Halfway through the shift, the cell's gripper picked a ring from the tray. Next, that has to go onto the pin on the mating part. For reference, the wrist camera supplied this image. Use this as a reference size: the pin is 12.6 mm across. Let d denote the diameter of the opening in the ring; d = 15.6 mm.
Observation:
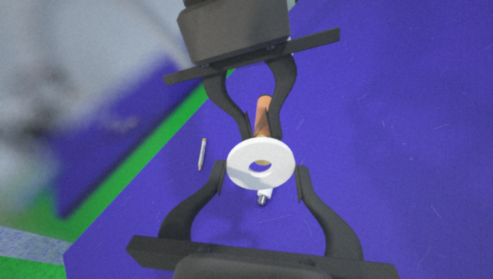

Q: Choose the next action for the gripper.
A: Swing the ring's rear end 7.0° to the left and 4.8° further from the camera, pivoting on its leading end. Shift the ring 1.6 mm to the right. Then push it straight on.
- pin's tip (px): (262, 159)
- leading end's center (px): (260, 163)
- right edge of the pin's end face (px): (272, 159)
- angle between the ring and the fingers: 7.0°
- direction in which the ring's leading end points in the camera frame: [-0.02, -0.60, 0.80]
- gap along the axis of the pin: 3.2 mm
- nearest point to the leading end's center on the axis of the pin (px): (262, 162)
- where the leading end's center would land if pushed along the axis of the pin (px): (260, 159)
